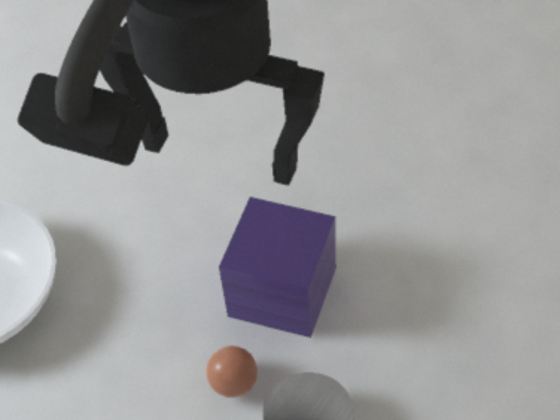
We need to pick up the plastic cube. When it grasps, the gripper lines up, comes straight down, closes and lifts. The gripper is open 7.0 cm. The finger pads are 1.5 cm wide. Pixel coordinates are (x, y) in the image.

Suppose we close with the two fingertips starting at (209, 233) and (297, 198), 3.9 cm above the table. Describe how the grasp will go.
It slips out as the fingers close.
